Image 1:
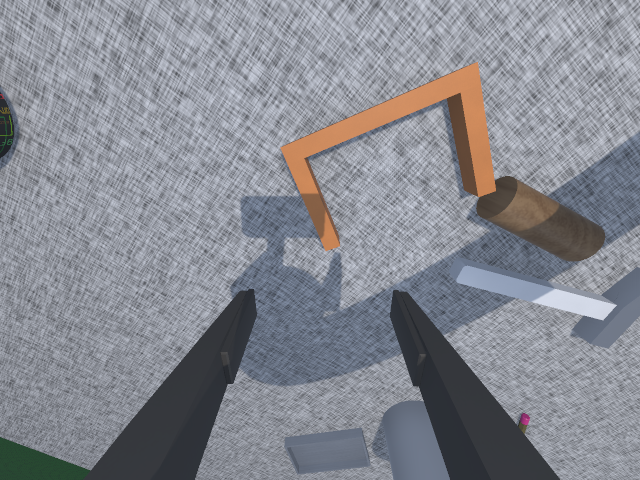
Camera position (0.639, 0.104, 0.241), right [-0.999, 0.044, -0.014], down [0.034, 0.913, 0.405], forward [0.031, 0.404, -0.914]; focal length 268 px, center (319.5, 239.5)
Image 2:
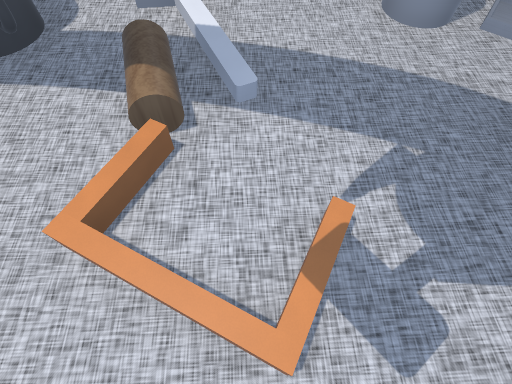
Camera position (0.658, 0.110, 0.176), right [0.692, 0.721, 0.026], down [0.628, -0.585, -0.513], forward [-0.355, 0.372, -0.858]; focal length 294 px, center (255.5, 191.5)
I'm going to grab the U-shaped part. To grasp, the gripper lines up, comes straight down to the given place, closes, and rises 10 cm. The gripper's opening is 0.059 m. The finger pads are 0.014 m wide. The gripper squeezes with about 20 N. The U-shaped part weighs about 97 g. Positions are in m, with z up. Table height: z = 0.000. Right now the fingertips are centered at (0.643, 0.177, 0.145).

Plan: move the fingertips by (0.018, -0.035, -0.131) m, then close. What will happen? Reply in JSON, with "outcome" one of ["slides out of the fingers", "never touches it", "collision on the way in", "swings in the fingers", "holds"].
{"outcome": "holds"}
